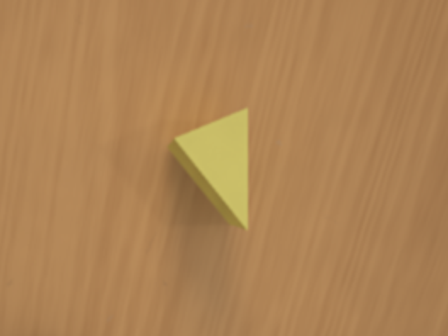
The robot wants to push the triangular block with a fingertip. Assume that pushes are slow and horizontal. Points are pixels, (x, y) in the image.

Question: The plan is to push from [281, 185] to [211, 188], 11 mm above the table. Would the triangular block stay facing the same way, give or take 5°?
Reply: No.
